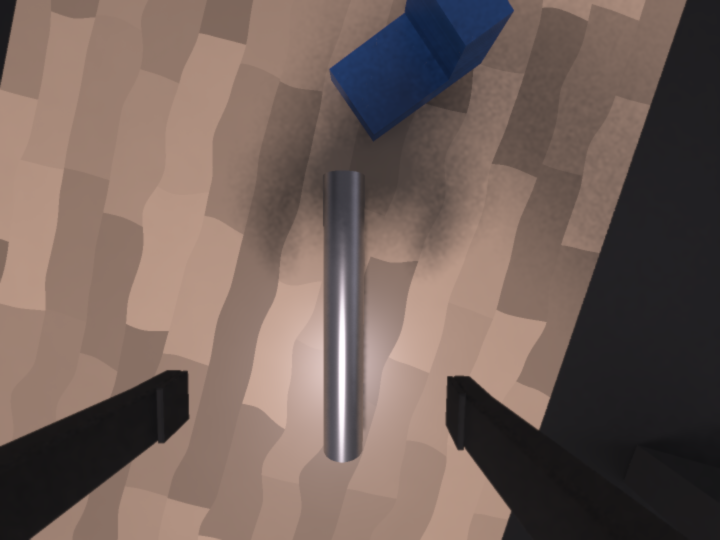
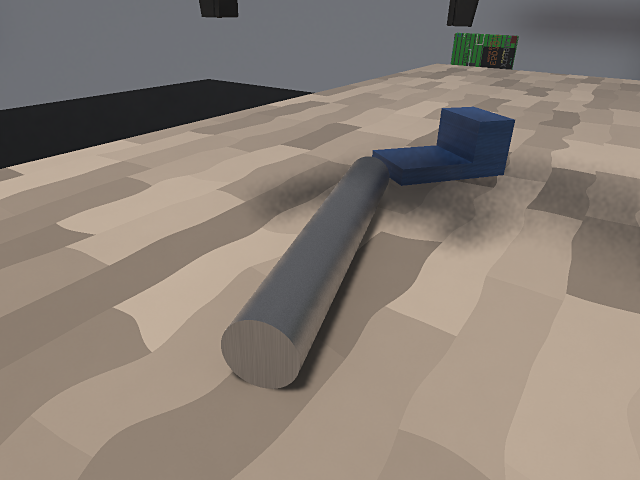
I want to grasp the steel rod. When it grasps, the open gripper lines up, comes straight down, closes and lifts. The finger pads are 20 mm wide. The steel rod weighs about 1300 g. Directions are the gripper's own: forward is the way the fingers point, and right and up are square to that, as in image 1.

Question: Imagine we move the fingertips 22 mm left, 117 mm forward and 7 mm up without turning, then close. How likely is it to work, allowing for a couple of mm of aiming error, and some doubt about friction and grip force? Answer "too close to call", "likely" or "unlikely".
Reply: likely

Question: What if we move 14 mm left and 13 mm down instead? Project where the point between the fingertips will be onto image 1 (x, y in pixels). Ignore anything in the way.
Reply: (280, 428)
